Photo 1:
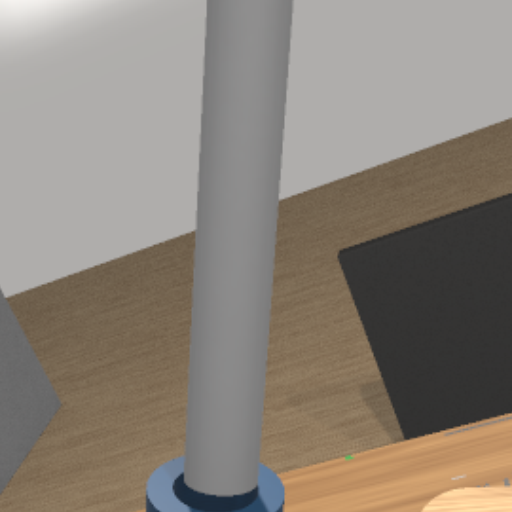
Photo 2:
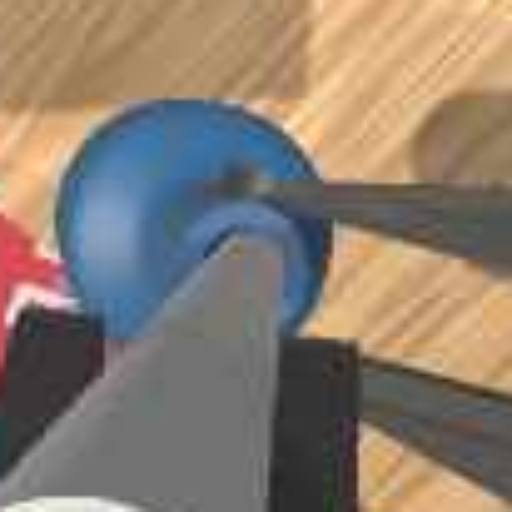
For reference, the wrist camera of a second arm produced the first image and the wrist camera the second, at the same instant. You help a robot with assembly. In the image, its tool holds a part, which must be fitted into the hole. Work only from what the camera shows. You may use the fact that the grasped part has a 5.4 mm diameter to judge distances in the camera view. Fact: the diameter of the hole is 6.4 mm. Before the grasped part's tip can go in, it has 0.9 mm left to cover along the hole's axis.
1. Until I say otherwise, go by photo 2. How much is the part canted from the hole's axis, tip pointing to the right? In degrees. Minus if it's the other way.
8

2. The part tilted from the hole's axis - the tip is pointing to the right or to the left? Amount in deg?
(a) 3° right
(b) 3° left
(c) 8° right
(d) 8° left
c

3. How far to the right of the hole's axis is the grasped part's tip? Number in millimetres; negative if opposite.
0.3

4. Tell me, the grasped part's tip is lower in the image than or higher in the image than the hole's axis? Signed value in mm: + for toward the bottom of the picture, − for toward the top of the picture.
-0.2

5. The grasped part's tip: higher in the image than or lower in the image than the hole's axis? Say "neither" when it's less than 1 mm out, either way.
neither

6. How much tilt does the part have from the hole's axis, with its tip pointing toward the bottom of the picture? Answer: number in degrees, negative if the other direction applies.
2

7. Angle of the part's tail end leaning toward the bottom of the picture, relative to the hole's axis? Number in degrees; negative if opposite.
-2
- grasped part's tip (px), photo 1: [220, 479]
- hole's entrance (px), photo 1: [215, 487]
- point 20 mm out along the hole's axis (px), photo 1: [230, 223]
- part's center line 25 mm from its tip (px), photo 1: [242, 126]
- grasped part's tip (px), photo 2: [248, 266]
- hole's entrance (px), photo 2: [242, 269]
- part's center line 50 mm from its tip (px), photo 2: [230, 306]
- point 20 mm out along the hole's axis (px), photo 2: [275, 292]
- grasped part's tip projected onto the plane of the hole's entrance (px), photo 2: [246, 265]
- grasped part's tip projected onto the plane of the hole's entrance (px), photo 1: [220, 490]
